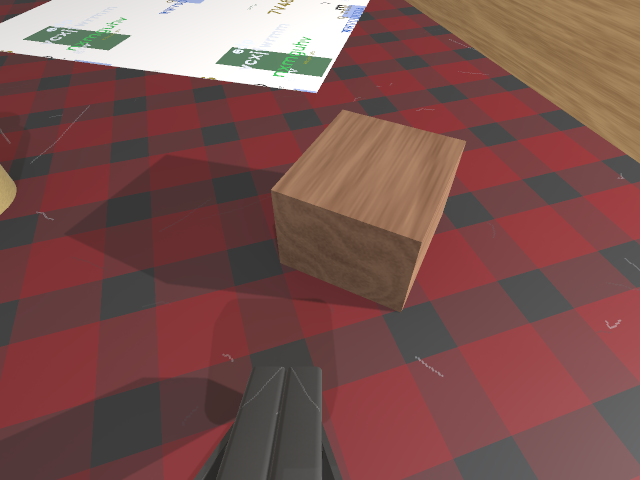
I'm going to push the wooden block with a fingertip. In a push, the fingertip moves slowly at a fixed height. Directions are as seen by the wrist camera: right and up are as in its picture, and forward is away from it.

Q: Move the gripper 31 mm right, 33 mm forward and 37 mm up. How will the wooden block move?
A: It slides, and turns counterclockwise by about 20° (seen from above).

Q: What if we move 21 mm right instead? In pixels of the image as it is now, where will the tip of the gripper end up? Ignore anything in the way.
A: (359, 382)
